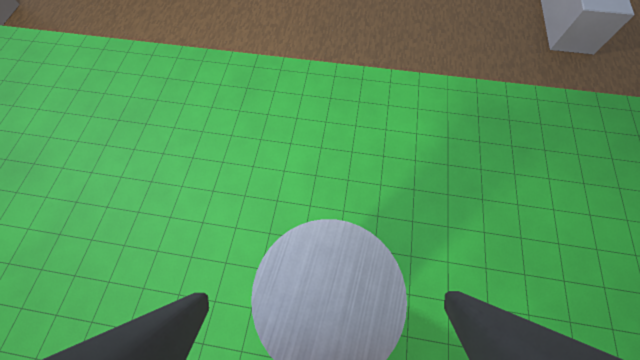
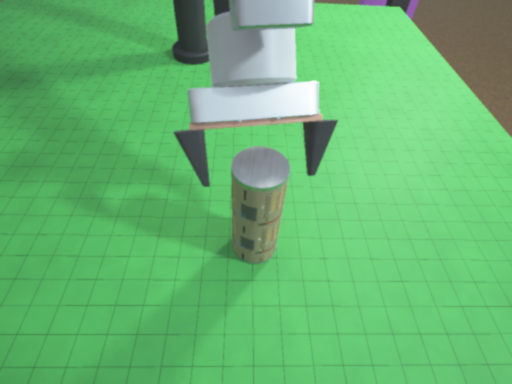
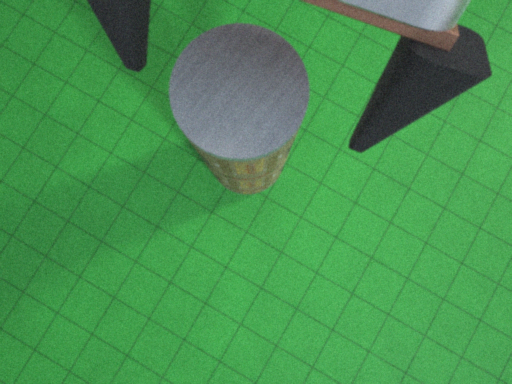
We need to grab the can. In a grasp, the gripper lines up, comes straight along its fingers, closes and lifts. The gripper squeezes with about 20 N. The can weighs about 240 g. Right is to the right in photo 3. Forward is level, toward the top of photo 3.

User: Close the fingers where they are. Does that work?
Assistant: Yes.
